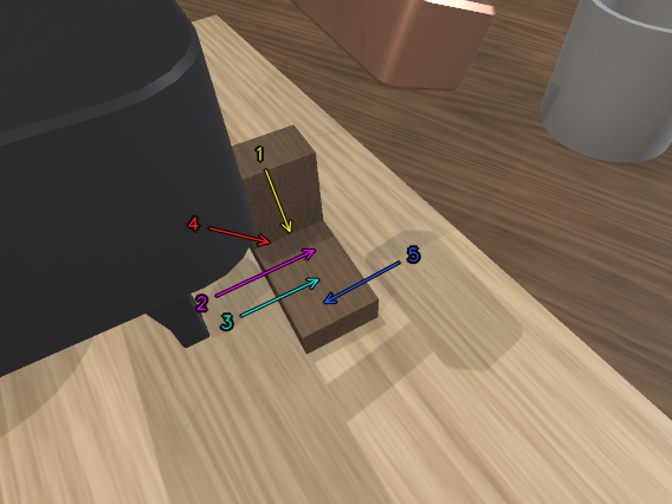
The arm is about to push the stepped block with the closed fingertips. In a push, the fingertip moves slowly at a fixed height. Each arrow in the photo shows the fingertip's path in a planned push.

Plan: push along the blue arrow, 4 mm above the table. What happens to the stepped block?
It slides, and turns clockwise by about 30° (seen from above).

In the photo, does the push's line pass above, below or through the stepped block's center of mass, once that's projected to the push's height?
Below it

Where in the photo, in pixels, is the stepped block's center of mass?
[291, 233]

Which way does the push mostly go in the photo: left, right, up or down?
left

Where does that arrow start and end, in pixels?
From [398, 262] to [325, 302]
